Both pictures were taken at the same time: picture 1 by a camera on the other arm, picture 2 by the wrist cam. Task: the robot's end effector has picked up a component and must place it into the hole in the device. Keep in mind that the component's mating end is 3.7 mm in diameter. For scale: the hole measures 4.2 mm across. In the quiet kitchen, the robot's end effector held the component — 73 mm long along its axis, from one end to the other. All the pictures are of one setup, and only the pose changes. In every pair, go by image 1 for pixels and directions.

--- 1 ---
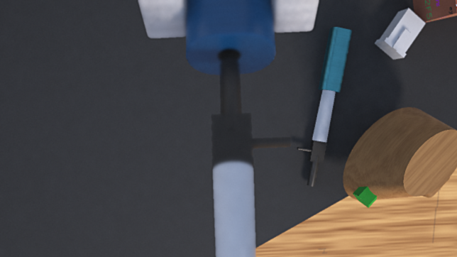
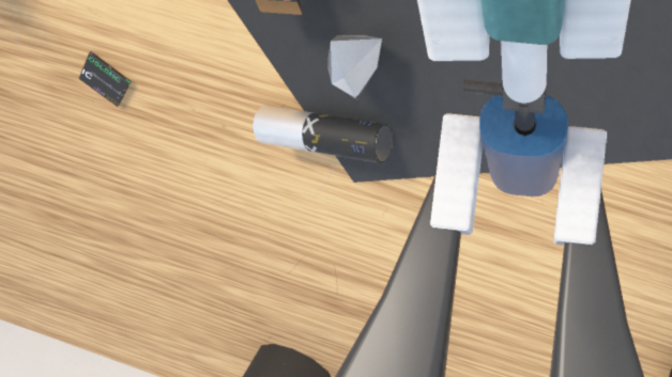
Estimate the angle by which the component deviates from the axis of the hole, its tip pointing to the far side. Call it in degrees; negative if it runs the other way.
0

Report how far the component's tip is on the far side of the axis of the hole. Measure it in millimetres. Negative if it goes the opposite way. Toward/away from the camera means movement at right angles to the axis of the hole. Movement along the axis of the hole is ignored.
0

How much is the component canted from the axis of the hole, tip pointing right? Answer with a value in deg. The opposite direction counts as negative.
0

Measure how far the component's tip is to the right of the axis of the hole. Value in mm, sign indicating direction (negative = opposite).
0
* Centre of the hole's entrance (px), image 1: (229,55)

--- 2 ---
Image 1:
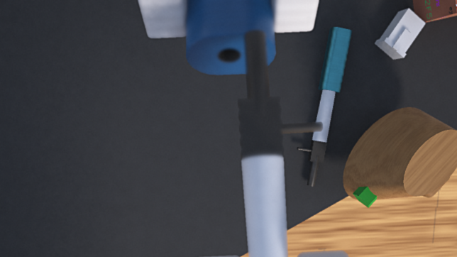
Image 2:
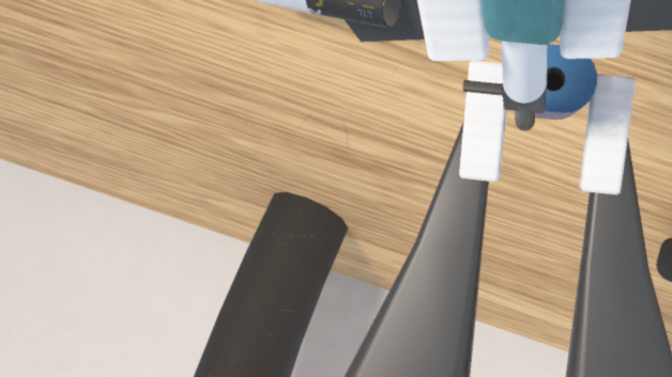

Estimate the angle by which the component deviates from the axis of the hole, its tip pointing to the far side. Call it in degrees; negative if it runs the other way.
-15

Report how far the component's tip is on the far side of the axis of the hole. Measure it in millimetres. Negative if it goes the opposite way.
-8

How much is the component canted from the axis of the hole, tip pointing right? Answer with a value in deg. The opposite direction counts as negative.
-1

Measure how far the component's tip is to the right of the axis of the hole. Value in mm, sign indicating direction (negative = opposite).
5
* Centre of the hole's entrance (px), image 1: (229,55)

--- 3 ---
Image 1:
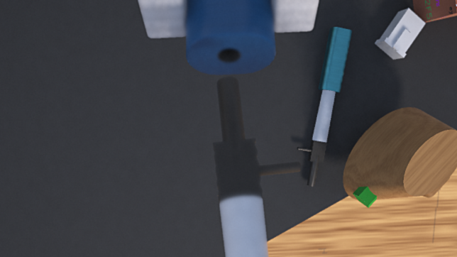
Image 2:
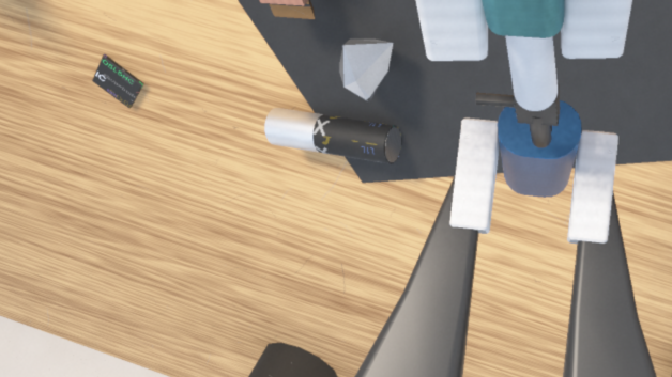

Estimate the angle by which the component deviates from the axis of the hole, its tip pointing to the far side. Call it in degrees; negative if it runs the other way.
-5

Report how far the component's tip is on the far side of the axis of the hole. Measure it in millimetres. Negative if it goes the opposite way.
-4

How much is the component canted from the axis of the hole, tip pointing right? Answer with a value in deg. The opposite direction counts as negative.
-4

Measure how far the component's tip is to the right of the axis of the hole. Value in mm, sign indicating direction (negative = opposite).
0
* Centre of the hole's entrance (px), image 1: (229,55)

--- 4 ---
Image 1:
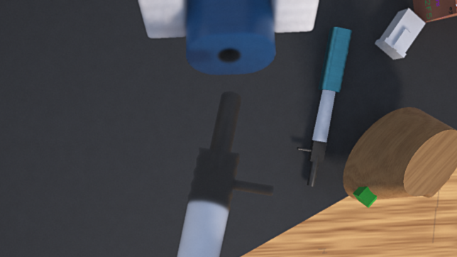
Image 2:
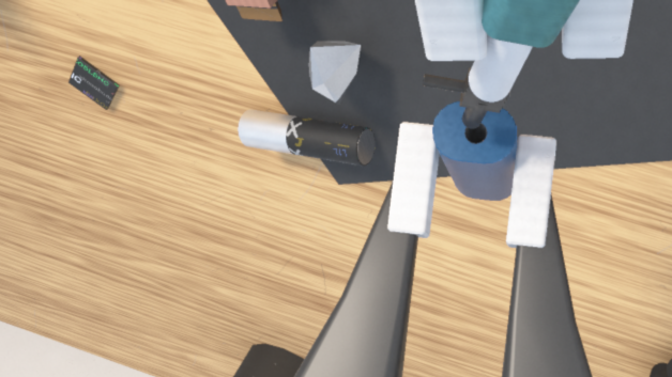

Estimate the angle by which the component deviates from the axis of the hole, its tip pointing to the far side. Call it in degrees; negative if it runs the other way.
-1

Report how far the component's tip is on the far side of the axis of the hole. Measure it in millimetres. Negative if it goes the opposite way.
0

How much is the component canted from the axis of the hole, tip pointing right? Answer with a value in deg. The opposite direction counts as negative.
12

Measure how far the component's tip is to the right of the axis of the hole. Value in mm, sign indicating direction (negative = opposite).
0
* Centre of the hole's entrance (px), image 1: (229,55)
